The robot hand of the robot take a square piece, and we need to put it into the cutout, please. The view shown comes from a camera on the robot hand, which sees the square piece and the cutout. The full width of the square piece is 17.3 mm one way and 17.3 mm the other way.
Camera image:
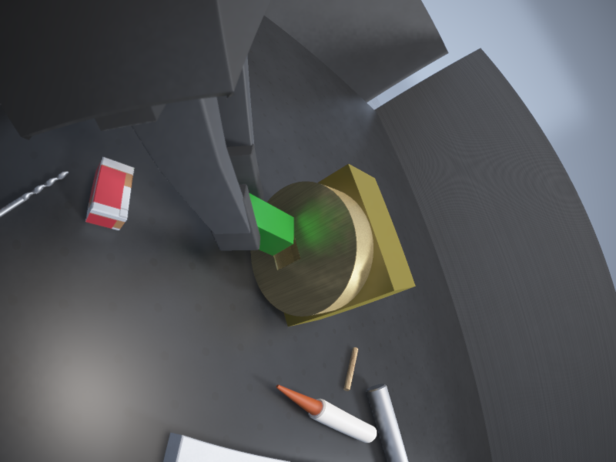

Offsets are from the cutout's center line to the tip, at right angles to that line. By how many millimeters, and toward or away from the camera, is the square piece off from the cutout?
2 mm toward the camera.
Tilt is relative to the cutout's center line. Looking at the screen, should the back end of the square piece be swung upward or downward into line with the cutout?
downward
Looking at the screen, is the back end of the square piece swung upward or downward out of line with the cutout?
upward
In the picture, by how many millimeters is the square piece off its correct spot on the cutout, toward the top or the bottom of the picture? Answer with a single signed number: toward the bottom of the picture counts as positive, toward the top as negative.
-7 mm
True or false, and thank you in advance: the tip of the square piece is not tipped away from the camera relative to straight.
True
